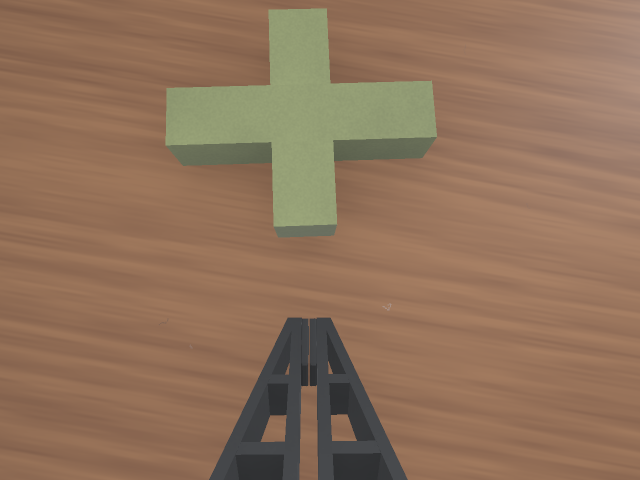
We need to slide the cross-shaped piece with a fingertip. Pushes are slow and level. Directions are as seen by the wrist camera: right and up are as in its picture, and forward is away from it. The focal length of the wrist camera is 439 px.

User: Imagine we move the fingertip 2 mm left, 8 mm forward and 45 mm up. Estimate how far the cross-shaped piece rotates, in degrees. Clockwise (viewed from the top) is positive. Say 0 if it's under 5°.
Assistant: 0

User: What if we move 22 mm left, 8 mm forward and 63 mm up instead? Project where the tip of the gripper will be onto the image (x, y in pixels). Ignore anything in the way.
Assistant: (232, 100)

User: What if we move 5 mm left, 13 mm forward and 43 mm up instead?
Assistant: (294, 173)

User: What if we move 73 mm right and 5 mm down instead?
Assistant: (585, 349)

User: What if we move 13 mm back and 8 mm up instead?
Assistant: (307, 304)

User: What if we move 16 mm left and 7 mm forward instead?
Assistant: (253, 324)
